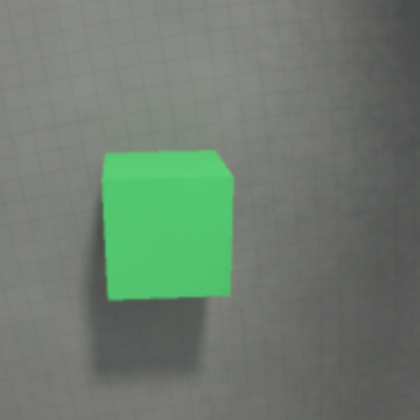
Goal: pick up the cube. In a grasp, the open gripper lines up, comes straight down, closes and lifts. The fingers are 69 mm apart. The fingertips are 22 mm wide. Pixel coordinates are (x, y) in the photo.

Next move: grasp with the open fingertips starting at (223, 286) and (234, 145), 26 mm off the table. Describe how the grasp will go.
It's held firmly, and lifts cleanly.
